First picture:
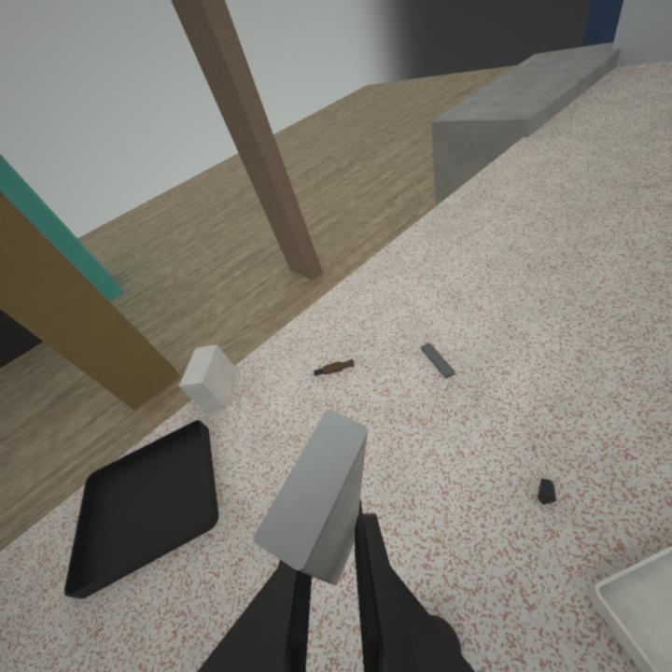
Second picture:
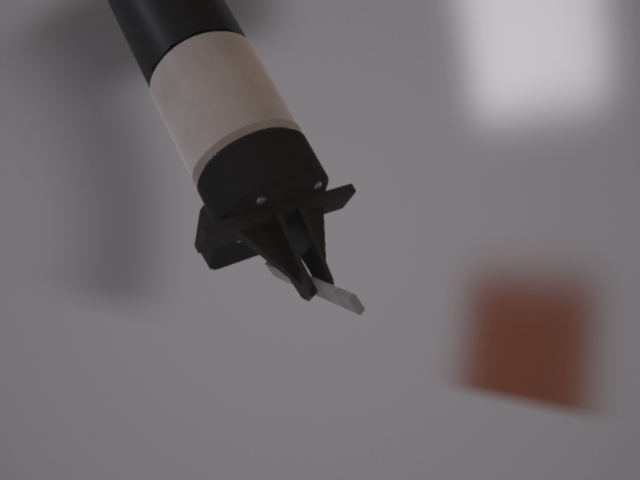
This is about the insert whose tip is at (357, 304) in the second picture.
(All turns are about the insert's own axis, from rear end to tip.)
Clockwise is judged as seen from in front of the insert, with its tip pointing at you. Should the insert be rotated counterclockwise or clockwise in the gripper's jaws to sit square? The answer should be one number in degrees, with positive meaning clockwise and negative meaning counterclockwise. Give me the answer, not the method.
28
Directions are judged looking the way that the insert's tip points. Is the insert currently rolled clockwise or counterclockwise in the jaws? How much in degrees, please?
Clockwise, 28 degrees
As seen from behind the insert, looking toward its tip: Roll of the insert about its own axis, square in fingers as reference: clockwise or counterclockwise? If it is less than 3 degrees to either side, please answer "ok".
Clockwise
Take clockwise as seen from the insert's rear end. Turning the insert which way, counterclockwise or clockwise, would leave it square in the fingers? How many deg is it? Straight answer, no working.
Counterclockwise, 28 degrees
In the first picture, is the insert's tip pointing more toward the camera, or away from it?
Away
